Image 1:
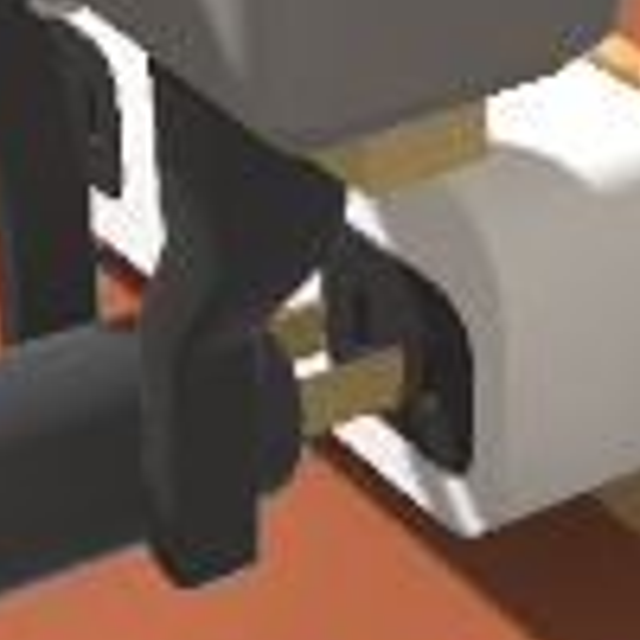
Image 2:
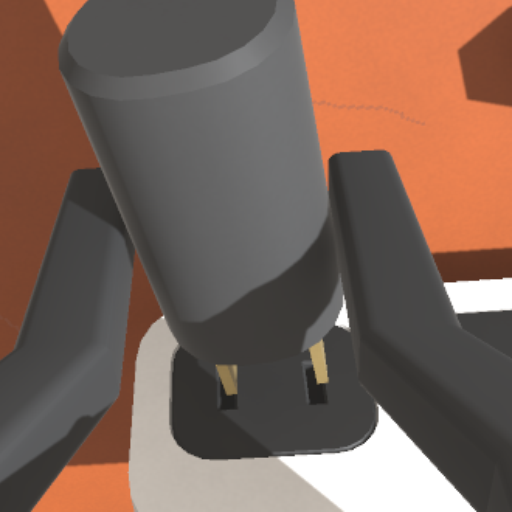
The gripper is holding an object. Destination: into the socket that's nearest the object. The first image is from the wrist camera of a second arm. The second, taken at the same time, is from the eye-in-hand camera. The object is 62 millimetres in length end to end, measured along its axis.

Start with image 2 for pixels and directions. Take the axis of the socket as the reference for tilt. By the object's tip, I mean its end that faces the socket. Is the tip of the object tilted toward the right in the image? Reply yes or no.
yes
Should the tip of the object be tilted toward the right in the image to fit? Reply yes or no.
no
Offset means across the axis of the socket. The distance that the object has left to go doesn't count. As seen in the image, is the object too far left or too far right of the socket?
Too far right
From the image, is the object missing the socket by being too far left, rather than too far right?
No
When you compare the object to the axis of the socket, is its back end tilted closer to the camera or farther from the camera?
Closer
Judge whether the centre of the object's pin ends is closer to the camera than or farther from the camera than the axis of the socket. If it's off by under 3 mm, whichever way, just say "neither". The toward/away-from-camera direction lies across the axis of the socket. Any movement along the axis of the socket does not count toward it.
neither
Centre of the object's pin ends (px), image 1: (360, 349)
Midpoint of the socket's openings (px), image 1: (393, 346)
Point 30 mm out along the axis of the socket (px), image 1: (154, 432)
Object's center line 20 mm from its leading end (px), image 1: (216, 398)
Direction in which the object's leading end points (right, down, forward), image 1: [0.80, -0.16, 0.58]
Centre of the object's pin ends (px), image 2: (276, 370)
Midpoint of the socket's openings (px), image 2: (270, 384)
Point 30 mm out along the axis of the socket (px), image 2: (260, 229)
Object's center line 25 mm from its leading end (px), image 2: (243, 259)
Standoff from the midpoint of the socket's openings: 4 mm
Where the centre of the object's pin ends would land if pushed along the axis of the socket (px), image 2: (277, 387)
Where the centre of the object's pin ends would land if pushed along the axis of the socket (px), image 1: (388, 339)
